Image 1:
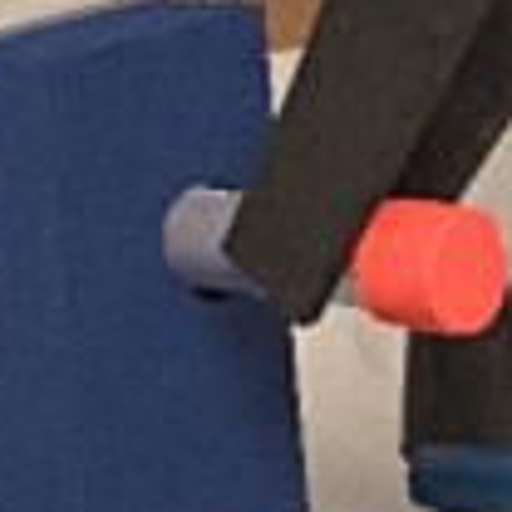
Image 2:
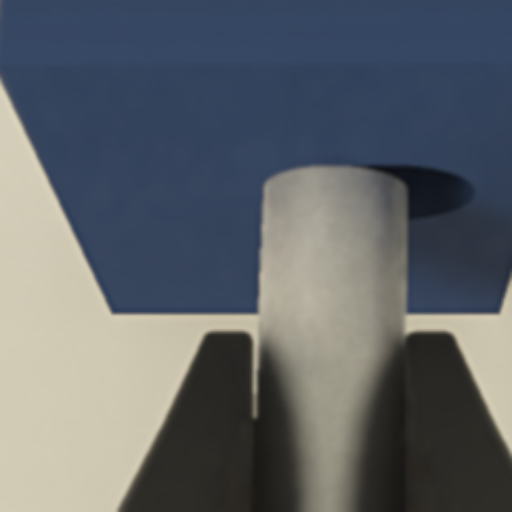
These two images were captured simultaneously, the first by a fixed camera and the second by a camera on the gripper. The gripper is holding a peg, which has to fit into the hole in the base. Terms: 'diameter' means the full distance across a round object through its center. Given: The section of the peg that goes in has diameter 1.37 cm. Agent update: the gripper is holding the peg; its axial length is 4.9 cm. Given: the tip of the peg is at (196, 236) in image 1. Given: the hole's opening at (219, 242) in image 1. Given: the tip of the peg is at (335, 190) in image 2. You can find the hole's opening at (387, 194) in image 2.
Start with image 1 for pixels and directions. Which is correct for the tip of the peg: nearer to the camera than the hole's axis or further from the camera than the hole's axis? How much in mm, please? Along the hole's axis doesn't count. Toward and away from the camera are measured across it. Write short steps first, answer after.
Image 1: tip at (196, 236), hole at (219, 242)
Image 2: tip at (335, 190), hole at (387, 194)
Let g be the gap along the axis, d the offset away from image 1's camera, and s the offset downward in image 1
s ≈ -0.5 mm
In image 1 it looks -3.2 mm out along the axis: 0.76 g + 0.65 d = -3.2
In image 2 it looks -4.9 mm across the axis (right is positive): 0.95 d - 0.32 s = -4.9
Solving: g = 0.3 mm, d = -5.3 mm
Final answer: Nearer, 5.3 mm
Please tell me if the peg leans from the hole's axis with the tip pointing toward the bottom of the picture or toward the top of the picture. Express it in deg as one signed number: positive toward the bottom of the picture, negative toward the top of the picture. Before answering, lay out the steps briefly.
Tip at (196, 236)
30 mm back along its center line: (361, 257)
If it were straight, that would be at (364, 256)
The difference has a component of 1.4 px toward the bottom of the picture
At about 7.39 px/mm, that's 1.4 / 7.39 = 0.2 mm
Its back end leans asin(0.2 / 30) = 0° that way
Final answer: 0
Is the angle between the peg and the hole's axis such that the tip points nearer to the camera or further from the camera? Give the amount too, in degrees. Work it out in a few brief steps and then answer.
If it were straight, the peg would be seen about 49° from end-on
It's seen about 48° from end-on
Its back end leans 49 - 48 = 1° nearer to the camera, so its tip points further from the camera
Final answer: Further, 1°
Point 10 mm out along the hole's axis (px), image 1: (273, 249)
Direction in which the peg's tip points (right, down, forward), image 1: [-0.69, 0.02, 0.72]
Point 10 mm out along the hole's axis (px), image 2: (388, 294)
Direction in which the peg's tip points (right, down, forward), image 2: [0.03, -0.91, 0.42]
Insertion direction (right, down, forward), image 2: [0.00, -0.91, 0.42]
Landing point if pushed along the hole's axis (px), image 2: (335, 187)
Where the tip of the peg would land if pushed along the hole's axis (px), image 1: (195, 236)
